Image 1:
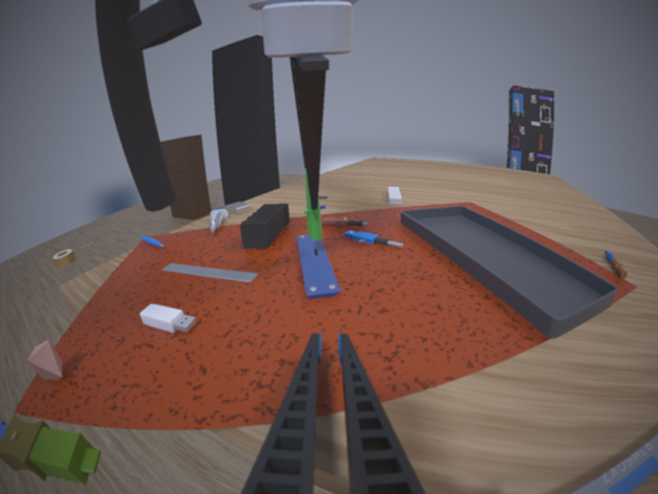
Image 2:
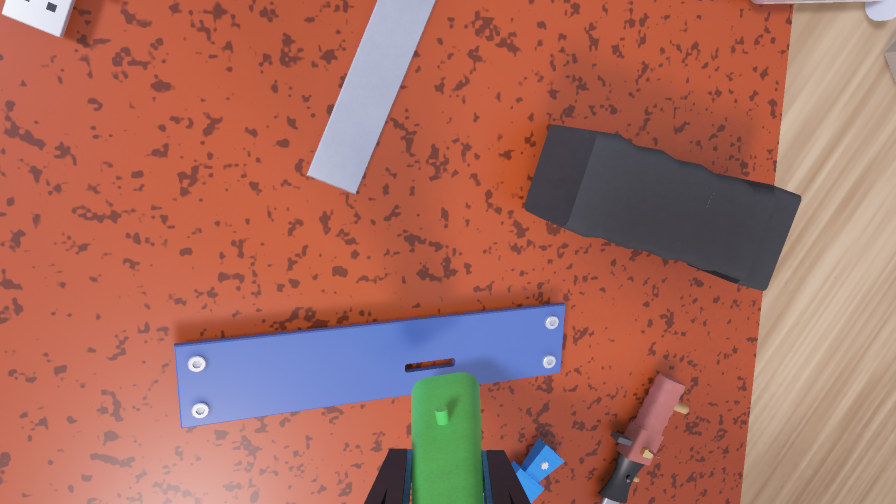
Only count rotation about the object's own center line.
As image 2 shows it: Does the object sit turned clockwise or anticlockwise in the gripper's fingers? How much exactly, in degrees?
Anticlockwise, 11°
